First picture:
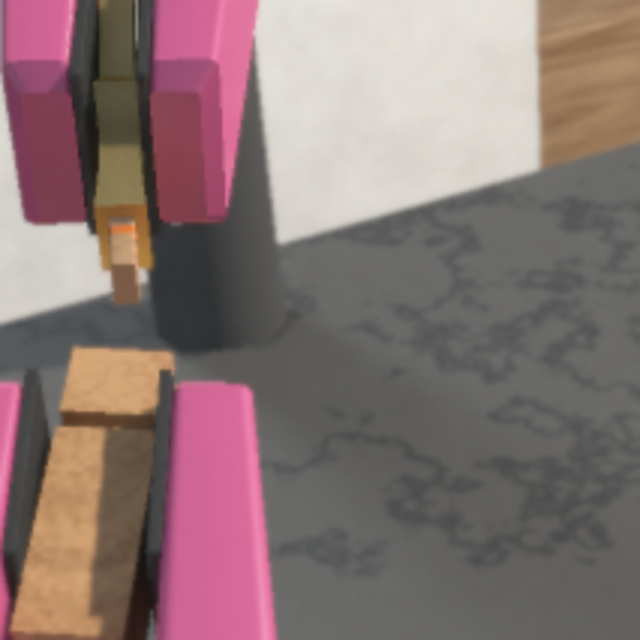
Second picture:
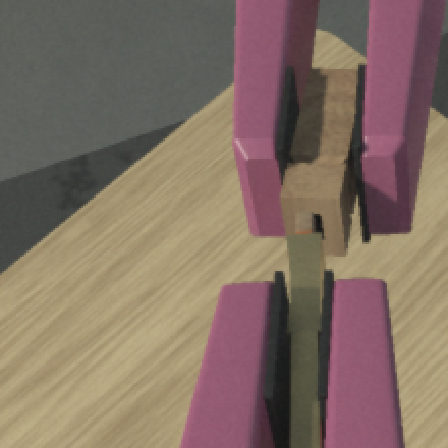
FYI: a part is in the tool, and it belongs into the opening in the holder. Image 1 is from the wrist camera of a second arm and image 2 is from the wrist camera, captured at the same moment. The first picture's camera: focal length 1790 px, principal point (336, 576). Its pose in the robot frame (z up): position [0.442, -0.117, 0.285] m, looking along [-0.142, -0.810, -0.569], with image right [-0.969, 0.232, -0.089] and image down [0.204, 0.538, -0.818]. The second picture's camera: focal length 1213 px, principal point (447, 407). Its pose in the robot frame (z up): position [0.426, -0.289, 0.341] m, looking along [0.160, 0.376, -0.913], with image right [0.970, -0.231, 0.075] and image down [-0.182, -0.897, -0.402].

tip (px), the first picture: (124, 284)
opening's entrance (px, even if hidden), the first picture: (128, 395)
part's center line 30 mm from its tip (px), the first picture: (118, 13)
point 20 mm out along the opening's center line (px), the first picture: (166, 198)
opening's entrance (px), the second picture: (313, 227)
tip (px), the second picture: (306, 224)
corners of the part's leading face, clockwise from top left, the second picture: (295, 211), (313, 210), (317, 237), (300, 238)
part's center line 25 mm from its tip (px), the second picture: (308, 414)
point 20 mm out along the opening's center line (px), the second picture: (284, 368)
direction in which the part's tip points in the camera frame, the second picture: [-0.08, -0.76, 0.65]
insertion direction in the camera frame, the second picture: [0.07, -0.77, 0.64]
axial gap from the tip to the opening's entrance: 5 mm
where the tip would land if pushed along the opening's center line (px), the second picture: (313, 191)
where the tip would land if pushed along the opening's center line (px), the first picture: (113, 339)
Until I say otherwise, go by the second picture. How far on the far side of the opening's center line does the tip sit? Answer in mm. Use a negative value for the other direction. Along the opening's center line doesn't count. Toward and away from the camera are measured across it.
-5
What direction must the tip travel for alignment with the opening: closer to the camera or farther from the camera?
farther
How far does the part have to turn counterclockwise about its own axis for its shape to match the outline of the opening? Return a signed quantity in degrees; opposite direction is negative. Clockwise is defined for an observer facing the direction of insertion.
0
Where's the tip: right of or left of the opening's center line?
left
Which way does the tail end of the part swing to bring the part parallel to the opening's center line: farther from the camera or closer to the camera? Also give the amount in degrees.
farther, 3°
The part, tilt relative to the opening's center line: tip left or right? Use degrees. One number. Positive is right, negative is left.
-8
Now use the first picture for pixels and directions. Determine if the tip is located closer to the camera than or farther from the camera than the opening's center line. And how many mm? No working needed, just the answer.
closer, 5 mm
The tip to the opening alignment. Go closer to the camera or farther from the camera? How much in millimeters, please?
farther, 5 mm
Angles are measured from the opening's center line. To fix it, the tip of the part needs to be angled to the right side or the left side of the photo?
It needs to be angled to the left side.
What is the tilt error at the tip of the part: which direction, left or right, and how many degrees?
Right, 9°
